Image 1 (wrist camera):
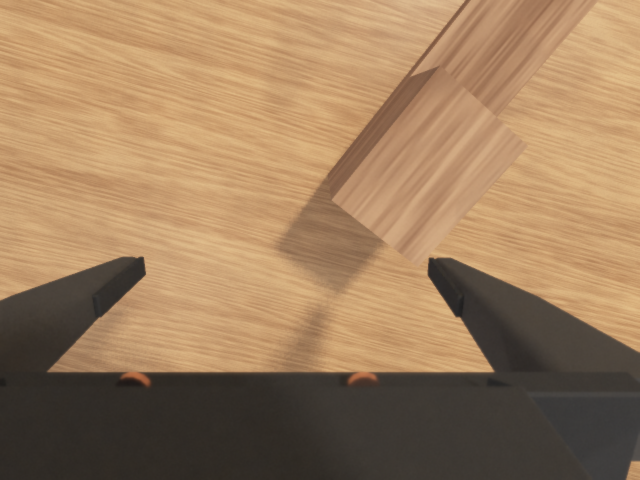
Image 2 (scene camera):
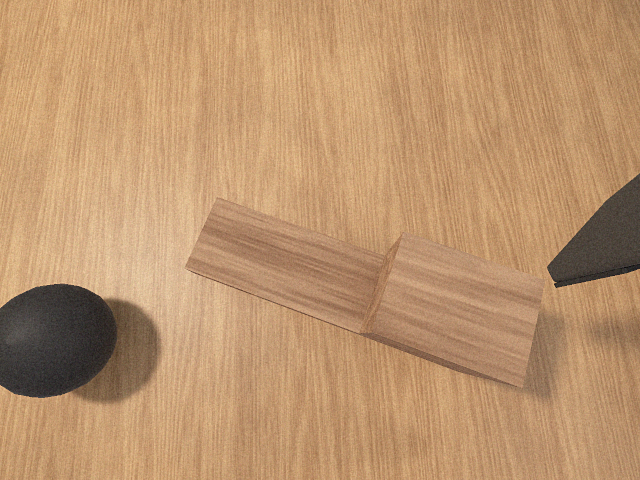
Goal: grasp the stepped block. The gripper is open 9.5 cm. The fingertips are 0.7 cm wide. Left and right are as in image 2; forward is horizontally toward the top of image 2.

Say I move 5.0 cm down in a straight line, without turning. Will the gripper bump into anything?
Yes.
